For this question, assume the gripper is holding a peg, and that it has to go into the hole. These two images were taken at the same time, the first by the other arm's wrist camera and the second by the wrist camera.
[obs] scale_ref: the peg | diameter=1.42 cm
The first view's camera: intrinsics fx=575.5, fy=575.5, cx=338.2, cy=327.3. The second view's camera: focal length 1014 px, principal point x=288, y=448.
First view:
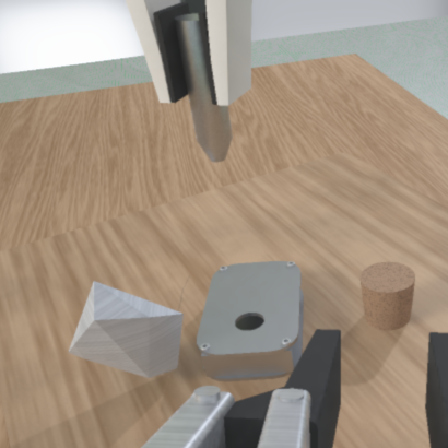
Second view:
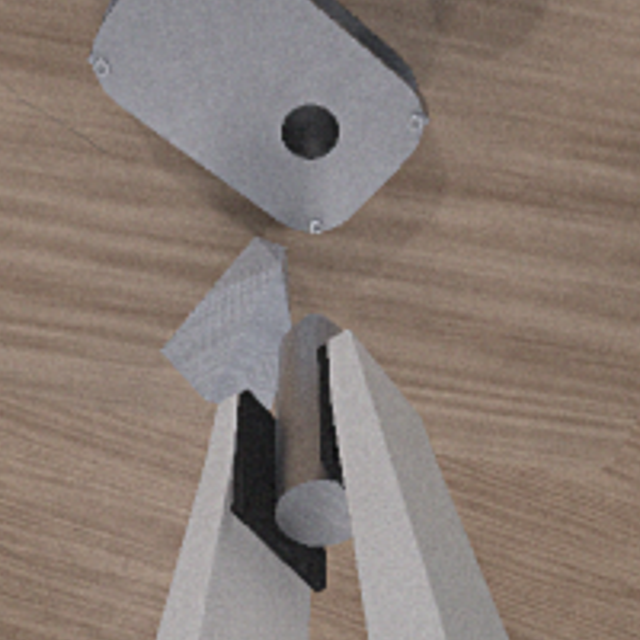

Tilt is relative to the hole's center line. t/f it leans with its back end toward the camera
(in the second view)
true
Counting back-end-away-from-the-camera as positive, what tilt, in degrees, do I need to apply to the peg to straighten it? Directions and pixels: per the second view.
2 degrees
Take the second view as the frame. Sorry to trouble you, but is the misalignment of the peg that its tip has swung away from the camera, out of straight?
Yes
